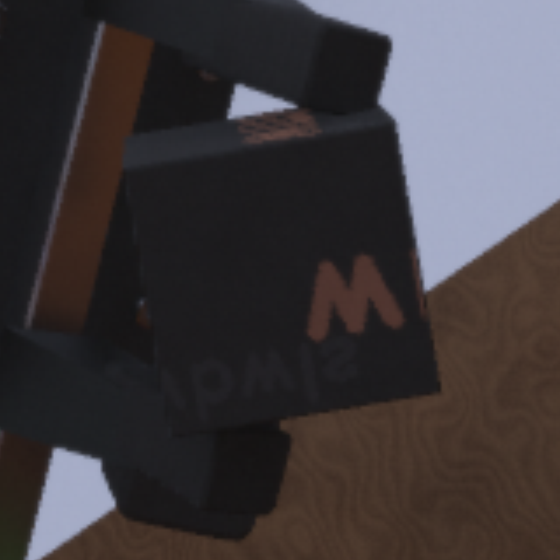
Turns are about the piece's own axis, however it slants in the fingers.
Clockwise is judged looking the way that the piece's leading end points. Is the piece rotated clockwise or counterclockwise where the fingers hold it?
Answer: Clockwise

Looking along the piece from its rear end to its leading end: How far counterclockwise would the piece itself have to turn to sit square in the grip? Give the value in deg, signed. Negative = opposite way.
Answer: 24

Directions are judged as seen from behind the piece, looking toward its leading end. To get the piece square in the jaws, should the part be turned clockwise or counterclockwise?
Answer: Counterclockwise
